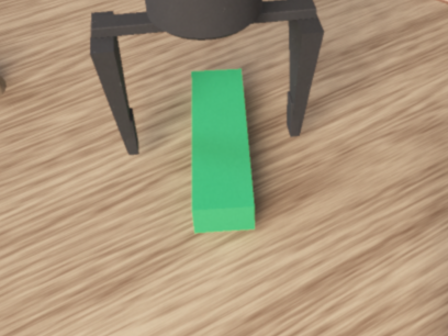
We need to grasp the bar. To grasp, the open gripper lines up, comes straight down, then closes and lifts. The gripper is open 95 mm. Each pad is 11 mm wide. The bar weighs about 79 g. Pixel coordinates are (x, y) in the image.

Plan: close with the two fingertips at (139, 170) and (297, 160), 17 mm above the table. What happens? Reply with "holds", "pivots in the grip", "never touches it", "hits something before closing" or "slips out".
holds
